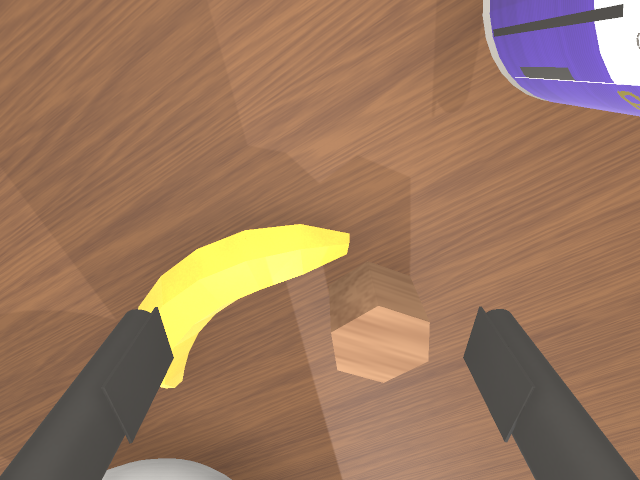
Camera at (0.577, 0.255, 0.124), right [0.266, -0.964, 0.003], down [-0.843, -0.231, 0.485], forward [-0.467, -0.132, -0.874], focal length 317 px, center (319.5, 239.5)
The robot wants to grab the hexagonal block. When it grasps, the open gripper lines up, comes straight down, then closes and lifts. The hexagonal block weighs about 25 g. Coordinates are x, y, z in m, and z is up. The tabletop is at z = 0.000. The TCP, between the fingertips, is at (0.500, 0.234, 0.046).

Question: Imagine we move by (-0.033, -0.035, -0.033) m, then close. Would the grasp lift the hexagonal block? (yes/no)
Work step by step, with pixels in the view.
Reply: Open fingertips: (266, 344) and (474, 343)
Their height above the table: 0.013 m
Way in: clear.
The fingers overlap it by 0.018 m from their tips.
Width at the pads: 0.038 m
Once gripped, the pads press on it head-on.
Weight: about 25 g
Center of mass: (375, 320), 0.014 m horizontally from the middle of where it's gripped
The pads can hold that.
Answer: yes

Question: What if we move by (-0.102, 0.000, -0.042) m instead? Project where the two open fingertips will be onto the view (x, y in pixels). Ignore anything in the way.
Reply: (189, 401) and (358, 400)

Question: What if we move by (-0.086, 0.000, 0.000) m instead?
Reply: (159, 464) and (379, 464)
